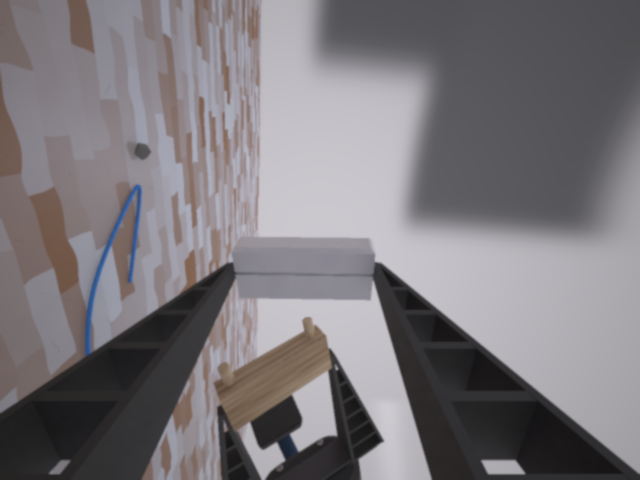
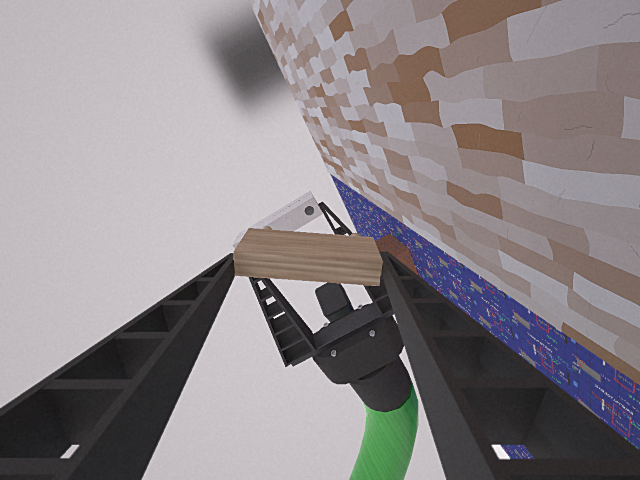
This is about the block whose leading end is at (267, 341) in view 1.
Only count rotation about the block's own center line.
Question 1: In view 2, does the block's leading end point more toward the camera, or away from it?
Away
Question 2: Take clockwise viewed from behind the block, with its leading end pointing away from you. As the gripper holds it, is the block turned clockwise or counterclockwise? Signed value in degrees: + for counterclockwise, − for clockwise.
-5.3
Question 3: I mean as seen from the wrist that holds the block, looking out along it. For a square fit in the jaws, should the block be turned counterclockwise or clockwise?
Counterclockwise
